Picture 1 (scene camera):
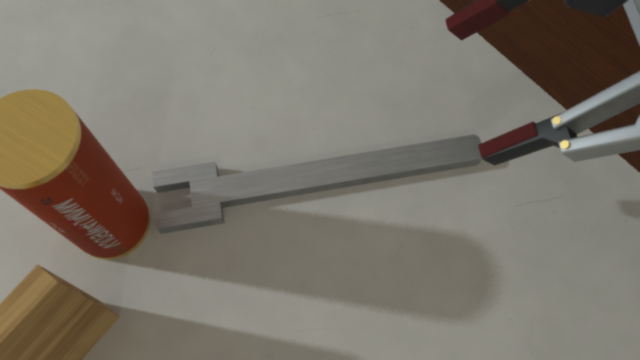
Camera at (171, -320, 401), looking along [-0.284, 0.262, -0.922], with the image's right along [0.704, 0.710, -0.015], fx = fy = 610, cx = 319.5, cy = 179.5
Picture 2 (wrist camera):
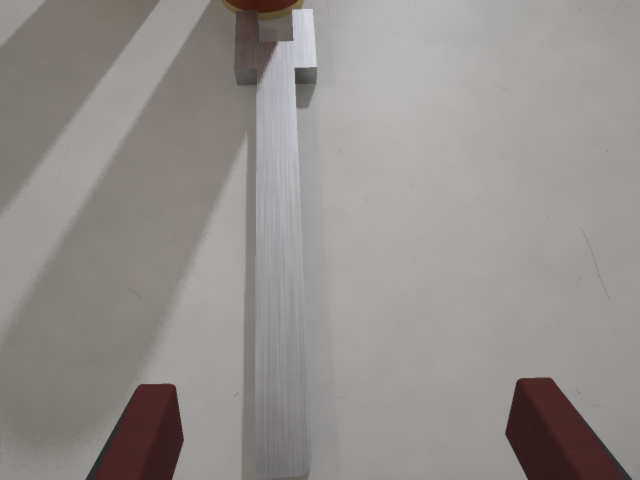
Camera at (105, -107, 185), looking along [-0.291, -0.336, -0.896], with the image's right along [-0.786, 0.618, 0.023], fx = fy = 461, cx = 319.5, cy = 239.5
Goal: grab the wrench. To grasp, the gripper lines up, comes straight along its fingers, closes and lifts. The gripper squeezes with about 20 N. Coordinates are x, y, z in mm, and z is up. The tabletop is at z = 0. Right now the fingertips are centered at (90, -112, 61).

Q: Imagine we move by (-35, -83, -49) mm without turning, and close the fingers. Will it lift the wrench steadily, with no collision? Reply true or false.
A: true

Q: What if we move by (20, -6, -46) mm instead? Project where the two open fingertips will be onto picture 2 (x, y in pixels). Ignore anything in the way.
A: (152, 453) and (403, 448)

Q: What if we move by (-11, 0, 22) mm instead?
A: (199, 369) and (580, 363)

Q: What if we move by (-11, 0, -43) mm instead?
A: (239, 405) and (482, 401)

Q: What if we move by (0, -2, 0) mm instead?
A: (177, 407) and (505, 402)
